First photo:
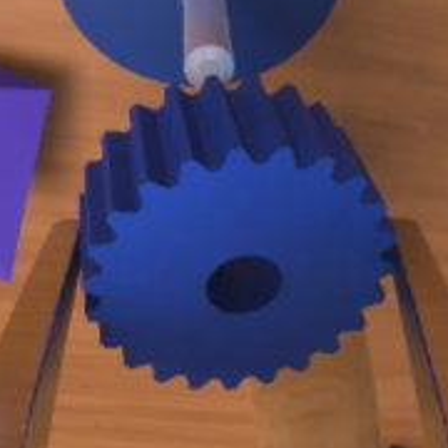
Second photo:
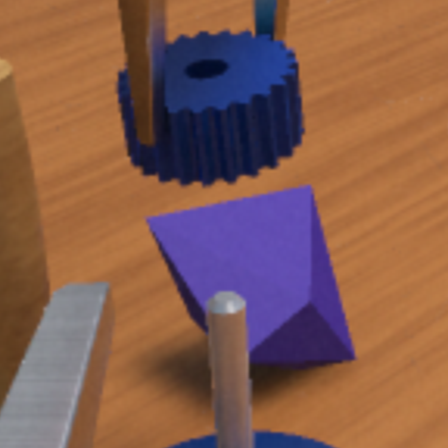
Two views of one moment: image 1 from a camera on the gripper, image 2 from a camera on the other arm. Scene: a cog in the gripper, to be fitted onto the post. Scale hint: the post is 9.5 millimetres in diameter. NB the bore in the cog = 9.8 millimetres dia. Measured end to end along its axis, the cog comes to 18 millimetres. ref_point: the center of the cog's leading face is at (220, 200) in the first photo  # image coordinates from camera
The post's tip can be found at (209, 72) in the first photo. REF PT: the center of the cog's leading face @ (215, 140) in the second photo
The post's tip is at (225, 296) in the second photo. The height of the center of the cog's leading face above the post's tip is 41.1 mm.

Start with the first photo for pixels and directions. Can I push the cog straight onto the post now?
Not yet. Swing the cog's tail end 6 degrees left, pivoting on its leading end. Then push it straight on.
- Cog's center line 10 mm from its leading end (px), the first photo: (232, 244)
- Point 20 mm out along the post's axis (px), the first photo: (213, 126)
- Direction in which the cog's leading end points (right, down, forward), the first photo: [-0.17, -0.63, 0.76]
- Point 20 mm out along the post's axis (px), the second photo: (220, 222)
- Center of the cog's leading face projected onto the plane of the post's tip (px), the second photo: (224, 296)
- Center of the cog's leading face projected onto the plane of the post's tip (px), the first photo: (210, 72)
